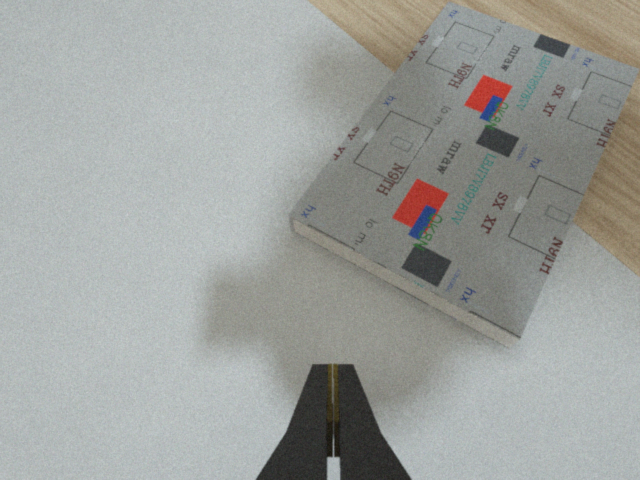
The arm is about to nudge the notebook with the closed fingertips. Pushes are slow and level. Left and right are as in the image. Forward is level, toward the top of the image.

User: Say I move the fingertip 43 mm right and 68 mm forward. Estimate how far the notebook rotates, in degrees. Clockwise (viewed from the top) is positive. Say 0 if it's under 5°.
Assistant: 0

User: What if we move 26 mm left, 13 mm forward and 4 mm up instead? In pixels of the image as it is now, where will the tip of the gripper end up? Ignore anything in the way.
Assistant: [248, 333]
